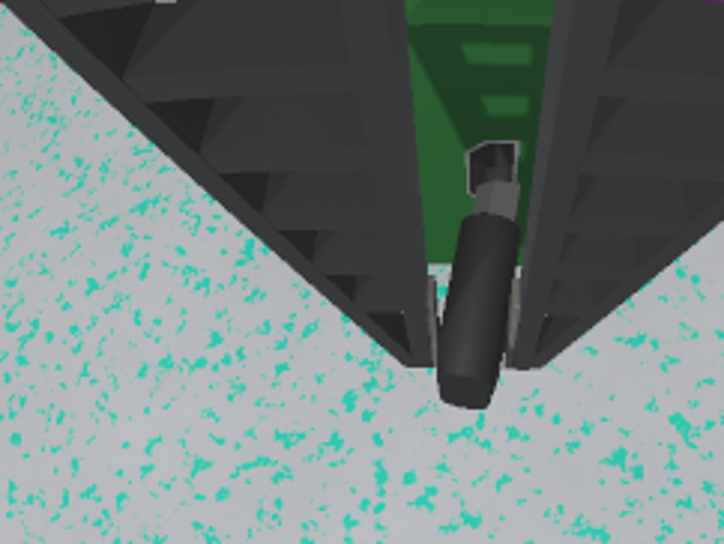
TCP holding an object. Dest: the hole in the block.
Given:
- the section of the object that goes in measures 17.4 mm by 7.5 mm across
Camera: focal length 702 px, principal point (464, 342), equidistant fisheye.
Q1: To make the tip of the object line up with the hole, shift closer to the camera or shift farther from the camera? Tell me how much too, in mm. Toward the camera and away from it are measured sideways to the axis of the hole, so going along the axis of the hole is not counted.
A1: Closer, 1 mm

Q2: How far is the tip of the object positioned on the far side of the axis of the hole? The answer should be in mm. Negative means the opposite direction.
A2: 1

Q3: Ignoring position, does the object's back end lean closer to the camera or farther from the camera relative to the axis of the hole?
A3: Farther

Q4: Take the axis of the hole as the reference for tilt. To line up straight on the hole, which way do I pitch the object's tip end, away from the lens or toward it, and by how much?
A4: Away from the lens, 3°
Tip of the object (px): (497, 205)
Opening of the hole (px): (491, 173)
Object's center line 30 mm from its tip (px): (469, 361)
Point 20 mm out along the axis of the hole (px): (490, 267)
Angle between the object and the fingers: 93°
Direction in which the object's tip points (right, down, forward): [0.17, -0.93, 0.33]
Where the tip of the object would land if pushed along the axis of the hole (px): (497, 175)
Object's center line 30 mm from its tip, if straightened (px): (496, 360)
